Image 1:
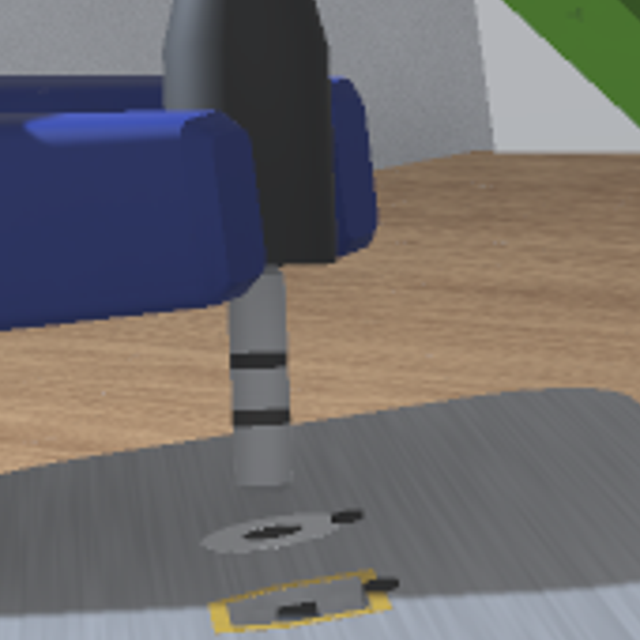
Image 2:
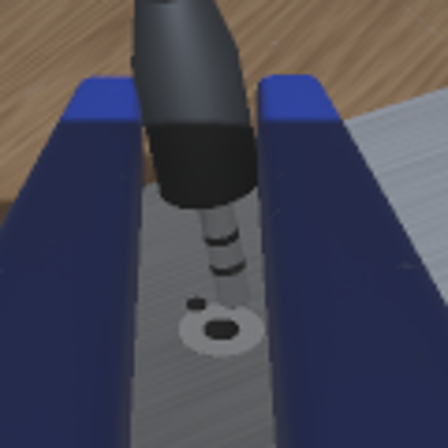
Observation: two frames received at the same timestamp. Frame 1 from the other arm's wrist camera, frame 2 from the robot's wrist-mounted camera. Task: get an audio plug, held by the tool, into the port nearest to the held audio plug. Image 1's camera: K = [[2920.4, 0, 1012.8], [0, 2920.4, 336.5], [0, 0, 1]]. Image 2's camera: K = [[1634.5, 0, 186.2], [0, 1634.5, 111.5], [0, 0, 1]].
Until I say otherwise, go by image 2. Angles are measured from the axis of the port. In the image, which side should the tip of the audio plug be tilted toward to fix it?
Left
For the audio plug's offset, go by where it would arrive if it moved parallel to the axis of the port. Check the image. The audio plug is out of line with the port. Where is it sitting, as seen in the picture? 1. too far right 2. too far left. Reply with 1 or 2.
1
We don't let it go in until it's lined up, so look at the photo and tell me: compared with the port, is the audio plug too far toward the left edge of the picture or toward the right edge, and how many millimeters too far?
Toward the right edge, 1.4 mm
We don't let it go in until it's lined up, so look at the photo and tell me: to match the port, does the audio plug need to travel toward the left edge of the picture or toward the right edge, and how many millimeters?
Toward the left edge, 1.4 mm
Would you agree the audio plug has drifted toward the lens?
No
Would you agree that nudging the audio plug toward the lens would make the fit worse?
No
